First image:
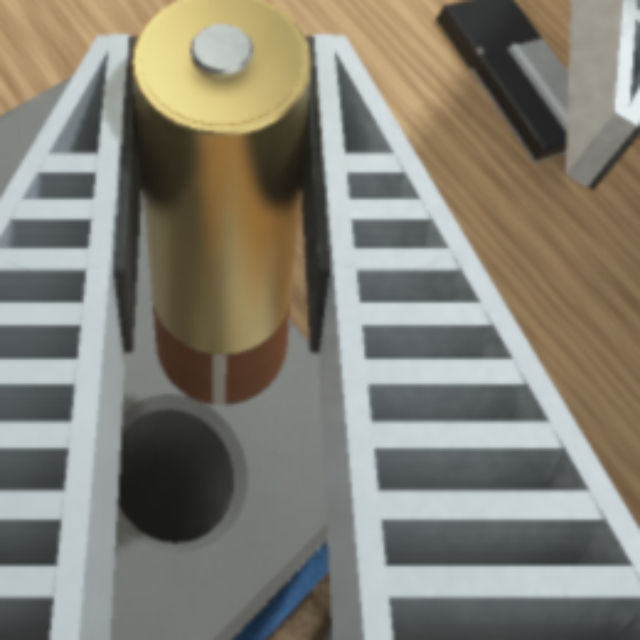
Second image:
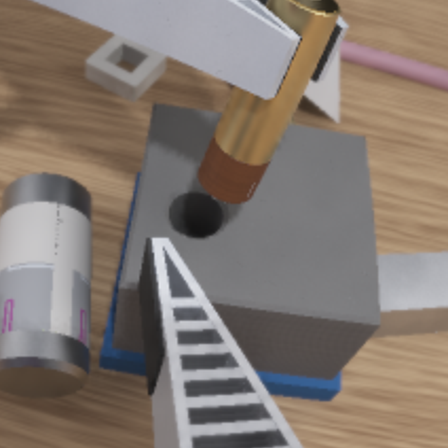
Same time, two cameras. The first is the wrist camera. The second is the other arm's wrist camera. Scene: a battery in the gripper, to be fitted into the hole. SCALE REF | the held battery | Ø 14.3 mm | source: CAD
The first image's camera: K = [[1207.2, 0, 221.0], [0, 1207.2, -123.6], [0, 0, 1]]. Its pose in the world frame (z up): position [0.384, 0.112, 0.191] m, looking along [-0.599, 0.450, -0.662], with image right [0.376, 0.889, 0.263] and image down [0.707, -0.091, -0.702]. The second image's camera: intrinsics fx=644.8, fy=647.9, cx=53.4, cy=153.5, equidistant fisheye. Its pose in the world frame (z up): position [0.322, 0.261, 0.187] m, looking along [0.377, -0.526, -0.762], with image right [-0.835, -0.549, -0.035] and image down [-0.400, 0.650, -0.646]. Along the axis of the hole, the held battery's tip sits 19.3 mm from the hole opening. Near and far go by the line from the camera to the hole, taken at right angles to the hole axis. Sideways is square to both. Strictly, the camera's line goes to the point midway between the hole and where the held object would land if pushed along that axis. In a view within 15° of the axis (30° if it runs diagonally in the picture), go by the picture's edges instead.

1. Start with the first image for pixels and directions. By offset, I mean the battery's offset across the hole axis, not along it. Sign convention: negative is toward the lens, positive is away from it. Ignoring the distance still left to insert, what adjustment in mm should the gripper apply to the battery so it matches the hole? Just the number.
-5.7

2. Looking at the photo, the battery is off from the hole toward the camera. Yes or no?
No

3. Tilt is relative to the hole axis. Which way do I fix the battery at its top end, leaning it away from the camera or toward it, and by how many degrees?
Away from the camera, 8°

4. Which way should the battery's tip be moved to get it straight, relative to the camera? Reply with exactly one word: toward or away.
toward
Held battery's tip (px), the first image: [221, 340]
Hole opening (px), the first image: [175, 469]
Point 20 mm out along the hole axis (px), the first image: [221, 397]
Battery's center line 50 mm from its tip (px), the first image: [221, 56]
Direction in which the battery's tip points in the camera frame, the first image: [0.00, 0.72, 0.69]
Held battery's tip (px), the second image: [225, 183]
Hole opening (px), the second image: [196, 211]
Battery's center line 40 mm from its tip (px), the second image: [290, 38]
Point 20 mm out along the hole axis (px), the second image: [208, 163]
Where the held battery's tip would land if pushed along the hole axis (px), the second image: [212, 228]
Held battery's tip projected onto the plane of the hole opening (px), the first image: [178, 413]

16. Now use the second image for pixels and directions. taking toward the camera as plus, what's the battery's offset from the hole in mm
+4.0 mm

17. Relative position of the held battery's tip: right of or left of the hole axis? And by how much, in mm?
Right, 5.1 mm

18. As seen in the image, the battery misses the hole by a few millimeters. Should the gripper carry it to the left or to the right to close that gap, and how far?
To the left, 5.1 mm
